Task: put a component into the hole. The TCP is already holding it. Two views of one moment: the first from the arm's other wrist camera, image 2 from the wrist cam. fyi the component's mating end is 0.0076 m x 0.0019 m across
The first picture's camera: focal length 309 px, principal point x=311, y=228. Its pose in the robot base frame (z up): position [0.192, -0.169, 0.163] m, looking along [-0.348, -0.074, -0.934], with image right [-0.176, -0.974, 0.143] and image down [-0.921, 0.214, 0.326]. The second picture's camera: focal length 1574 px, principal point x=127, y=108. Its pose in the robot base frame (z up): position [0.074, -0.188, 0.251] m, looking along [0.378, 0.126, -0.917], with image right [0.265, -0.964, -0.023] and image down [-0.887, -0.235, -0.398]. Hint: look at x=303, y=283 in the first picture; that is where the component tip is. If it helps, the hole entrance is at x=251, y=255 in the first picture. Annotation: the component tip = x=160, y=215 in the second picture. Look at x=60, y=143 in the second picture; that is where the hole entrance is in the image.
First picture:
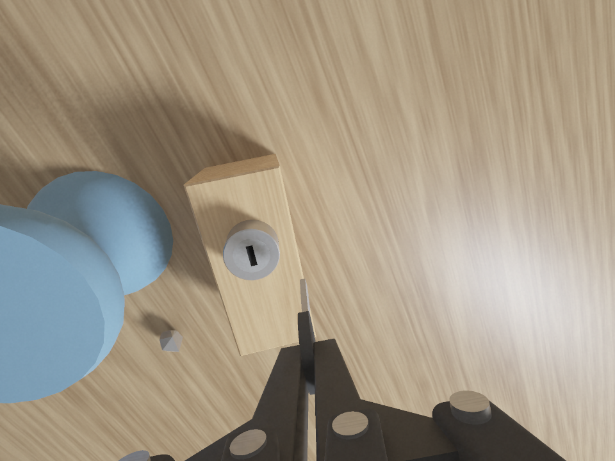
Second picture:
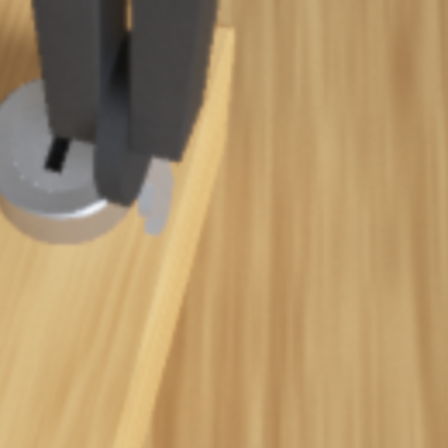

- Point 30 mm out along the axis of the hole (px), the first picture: x=247, y=299
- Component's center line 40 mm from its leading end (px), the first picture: x=311, y=375
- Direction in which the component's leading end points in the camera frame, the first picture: [-0.07, -0.37, 0.93]
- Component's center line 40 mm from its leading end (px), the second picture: x=125, y=85
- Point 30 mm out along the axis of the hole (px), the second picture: x=44, y=46
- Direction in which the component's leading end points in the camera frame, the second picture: [0.11, 0.39, 0.91]
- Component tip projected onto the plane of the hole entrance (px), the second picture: x=161, y=243
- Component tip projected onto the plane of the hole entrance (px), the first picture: x=300, y=269
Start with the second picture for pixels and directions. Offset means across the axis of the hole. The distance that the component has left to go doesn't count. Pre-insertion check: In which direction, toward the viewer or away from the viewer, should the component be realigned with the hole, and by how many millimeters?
Away from the viewer, 15 mm
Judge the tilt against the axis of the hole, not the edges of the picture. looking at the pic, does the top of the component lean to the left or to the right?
left
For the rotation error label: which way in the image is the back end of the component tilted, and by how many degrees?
Left, 5°
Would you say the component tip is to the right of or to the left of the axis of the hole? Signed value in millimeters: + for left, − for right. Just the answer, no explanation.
-12
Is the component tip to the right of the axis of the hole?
Yes
